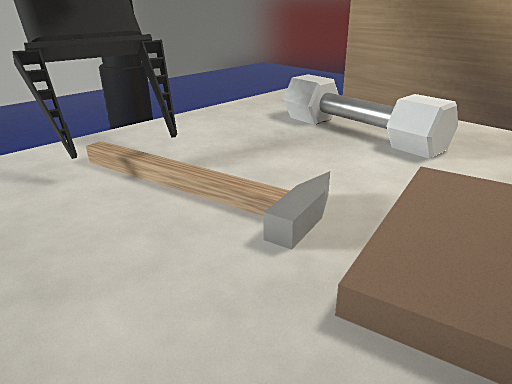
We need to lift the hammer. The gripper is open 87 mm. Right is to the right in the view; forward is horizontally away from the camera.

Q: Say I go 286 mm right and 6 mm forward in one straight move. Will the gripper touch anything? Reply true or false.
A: true
